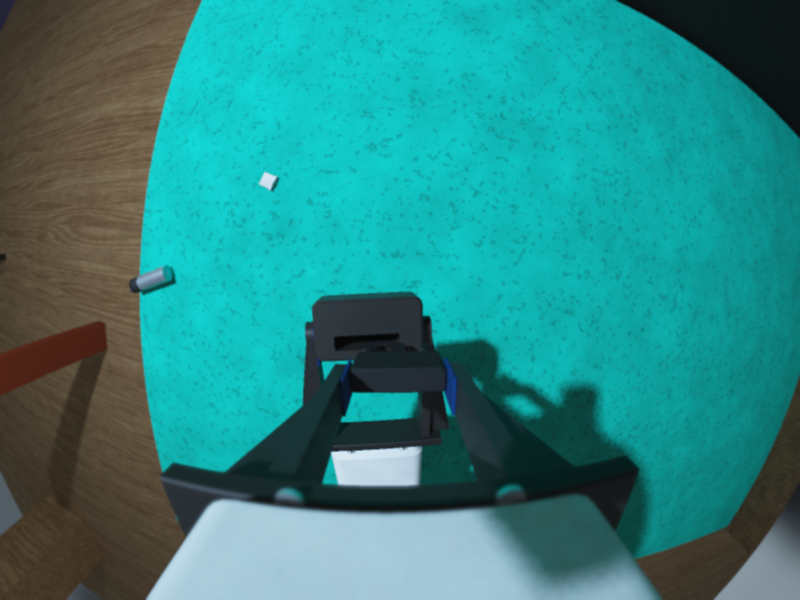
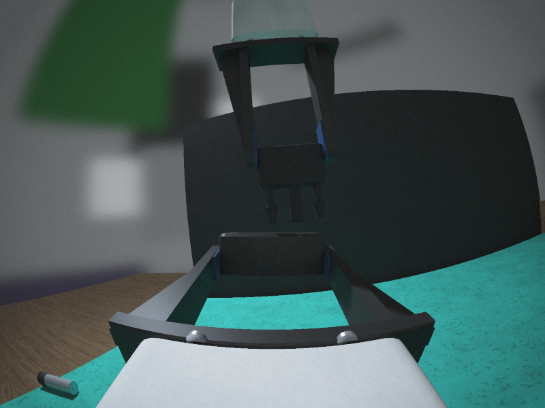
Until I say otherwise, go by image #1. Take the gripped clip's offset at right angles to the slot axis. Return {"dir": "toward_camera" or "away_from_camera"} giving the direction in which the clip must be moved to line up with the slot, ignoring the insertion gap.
{"dir": "toward_camera"}
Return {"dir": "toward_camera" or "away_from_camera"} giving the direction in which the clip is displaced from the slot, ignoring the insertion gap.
{"dir": "away_from_camera"}
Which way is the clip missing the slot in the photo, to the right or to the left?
It's missing it to the right.
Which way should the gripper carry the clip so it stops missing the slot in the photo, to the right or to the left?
It should carry it to the left.
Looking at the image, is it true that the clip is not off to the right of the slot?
No
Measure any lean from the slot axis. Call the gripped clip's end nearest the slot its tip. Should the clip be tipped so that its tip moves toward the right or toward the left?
Its tip should move toward the left.
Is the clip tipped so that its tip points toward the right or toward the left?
Its tip points toward the right.
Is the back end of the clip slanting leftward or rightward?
It slants leftward.
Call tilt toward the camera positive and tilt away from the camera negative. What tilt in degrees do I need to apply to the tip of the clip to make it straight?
+2°
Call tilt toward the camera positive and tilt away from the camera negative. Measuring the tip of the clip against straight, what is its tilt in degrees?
-2°
